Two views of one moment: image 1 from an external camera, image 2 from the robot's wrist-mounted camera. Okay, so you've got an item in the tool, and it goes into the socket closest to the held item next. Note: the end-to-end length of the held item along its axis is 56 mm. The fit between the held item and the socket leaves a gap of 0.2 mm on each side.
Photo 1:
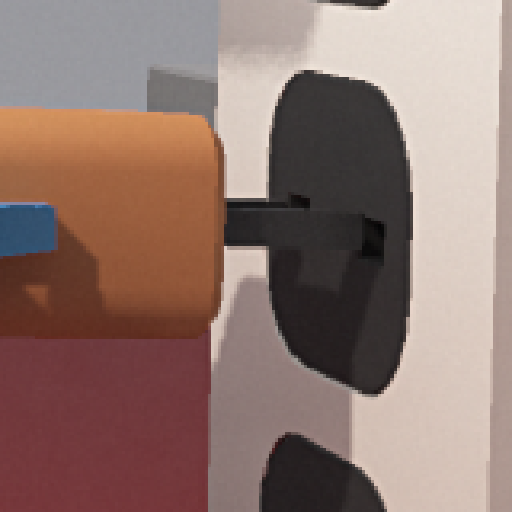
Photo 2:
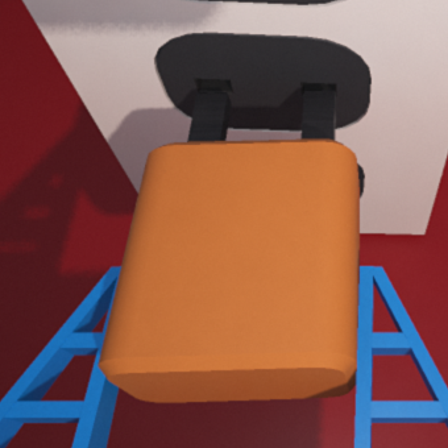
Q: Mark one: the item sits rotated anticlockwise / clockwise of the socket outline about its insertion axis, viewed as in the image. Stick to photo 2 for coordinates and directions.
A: anticlockwise
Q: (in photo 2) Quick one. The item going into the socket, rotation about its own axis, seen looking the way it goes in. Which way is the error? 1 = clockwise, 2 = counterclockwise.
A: 2
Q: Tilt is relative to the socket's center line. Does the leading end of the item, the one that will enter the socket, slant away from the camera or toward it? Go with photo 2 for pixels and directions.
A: away
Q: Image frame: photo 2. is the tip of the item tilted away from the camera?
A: yes
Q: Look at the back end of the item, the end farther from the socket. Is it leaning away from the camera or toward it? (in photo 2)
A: Toward it
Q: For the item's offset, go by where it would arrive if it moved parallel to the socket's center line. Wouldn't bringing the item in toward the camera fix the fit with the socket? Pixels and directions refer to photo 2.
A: No
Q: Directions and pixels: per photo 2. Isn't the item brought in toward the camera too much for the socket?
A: Yes
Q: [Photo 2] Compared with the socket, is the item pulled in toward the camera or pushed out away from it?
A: Pulled in
